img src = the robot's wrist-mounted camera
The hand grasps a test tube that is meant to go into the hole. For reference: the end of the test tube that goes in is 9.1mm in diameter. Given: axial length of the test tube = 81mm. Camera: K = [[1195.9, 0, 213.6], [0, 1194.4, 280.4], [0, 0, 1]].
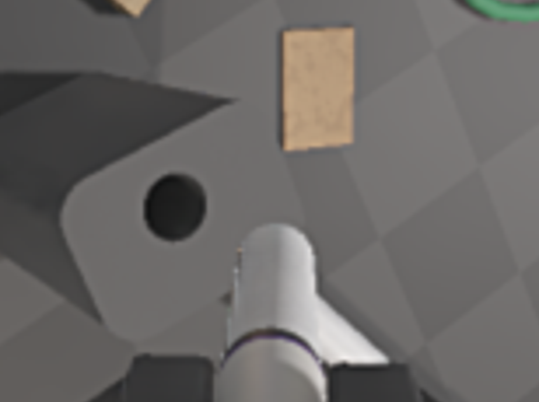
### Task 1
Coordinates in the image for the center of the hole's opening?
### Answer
x=175, y=207
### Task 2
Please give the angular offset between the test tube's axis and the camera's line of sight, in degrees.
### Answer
15°
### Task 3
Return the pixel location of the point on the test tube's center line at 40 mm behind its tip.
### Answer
x=271, y=375
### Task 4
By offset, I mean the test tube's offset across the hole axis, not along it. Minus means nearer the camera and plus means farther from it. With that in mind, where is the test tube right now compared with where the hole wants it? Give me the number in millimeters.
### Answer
-2.4 mm
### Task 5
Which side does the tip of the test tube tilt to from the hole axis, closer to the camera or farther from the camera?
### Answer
Farther
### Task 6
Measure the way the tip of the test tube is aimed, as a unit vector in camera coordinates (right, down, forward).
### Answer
[0.06, -0.28, 0.96]
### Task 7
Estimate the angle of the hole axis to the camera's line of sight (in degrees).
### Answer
27°
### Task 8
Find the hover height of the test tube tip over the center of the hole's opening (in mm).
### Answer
34.6 mm
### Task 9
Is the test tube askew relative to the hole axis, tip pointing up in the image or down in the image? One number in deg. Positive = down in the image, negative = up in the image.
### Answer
-14
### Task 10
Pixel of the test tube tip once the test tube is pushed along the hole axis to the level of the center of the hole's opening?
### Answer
x=158, y=209
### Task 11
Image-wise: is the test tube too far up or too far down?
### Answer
Too far down
